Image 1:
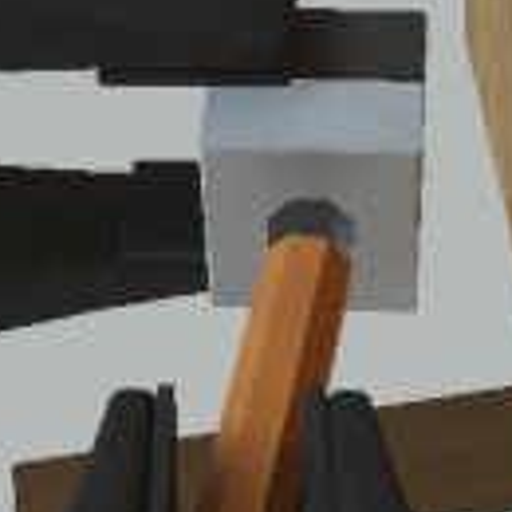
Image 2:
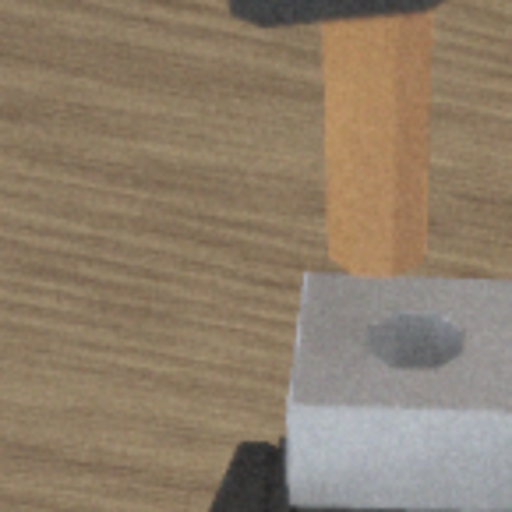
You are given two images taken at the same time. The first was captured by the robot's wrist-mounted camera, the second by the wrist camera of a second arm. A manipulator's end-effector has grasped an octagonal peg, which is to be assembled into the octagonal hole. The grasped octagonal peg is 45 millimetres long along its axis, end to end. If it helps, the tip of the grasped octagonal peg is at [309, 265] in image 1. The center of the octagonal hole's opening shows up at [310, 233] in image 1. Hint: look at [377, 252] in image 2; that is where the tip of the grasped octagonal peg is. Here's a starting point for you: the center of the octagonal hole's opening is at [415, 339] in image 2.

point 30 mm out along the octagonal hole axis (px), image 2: [426, 9]
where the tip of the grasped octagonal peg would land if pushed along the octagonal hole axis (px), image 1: [315, 206]
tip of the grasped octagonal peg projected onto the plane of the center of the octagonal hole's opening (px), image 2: [376, 334]
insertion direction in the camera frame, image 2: [-0.04, 0.77, 0.64]
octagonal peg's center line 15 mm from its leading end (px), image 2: [377, 95]
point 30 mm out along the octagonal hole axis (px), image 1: [286, 464]
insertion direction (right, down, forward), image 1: [0.07, -0.74, 0.67]
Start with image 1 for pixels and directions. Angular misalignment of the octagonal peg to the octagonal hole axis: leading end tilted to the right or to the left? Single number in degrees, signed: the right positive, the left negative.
+5
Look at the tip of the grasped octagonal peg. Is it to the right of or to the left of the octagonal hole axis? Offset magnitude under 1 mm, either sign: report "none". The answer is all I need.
none
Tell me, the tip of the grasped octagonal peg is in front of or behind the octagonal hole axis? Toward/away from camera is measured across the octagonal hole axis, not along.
in front
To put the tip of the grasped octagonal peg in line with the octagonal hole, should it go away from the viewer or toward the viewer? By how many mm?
3 mm away
